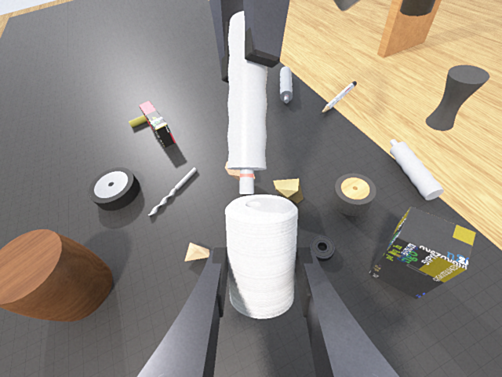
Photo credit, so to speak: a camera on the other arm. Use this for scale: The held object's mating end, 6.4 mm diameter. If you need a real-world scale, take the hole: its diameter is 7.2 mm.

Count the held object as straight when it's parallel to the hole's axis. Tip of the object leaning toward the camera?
Yes
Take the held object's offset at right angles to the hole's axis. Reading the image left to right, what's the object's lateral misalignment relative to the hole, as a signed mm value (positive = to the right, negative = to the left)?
-2.9 mm
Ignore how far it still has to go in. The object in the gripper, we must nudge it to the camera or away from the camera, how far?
To the camera, 3.7 mm.
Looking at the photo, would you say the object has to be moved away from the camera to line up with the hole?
No
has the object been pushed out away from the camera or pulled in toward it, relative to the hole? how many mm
pushed out away from the camera, 3.7 mm
